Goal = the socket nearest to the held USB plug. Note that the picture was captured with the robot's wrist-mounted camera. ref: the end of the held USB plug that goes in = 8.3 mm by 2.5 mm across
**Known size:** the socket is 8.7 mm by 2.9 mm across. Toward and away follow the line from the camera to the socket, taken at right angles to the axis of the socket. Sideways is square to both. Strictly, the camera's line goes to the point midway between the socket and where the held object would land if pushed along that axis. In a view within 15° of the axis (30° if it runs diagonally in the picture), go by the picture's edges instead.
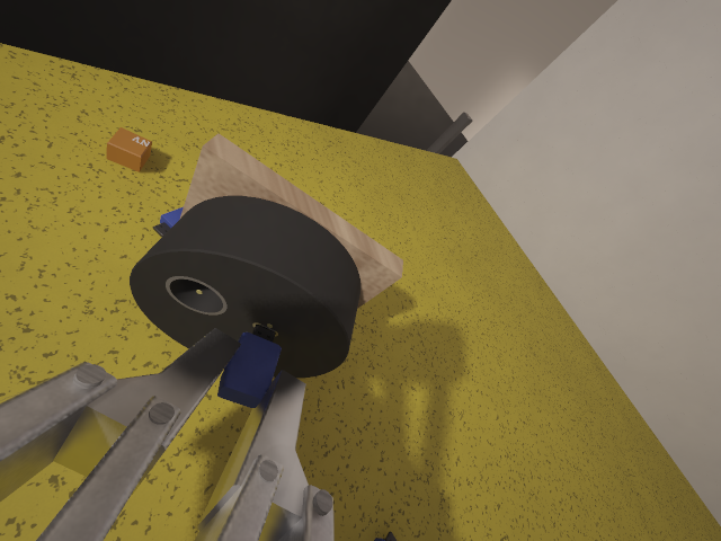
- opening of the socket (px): (265, 329)
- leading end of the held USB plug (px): (265, 330)
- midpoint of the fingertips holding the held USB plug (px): (248, 374)
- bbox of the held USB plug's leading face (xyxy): [254, 325, 275, 335]
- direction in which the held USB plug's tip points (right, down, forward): [0.01, -0.56, 0.83]
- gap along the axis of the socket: 0 mm
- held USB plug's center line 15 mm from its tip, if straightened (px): (249, 366)
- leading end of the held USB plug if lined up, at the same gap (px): (265, 330)
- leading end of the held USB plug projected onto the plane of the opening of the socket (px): (265, 329)
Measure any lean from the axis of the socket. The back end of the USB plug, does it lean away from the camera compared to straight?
No
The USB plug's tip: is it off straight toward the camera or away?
Away, by 14°.
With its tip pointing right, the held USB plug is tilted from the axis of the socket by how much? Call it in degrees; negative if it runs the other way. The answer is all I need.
-2
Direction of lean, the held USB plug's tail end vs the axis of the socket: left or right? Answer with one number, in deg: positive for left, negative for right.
-2
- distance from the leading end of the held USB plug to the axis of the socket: 0 mm
